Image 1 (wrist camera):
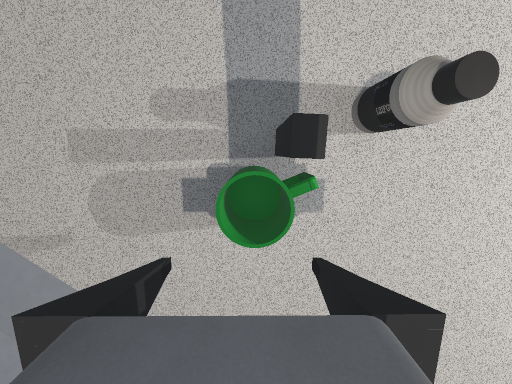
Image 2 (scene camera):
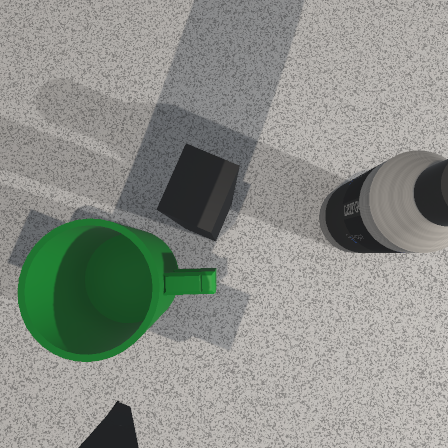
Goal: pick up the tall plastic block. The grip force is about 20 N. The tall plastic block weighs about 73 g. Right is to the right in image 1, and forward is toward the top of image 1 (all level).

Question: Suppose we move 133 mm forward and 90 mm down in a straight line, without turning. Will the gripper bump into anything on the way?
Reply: Yes
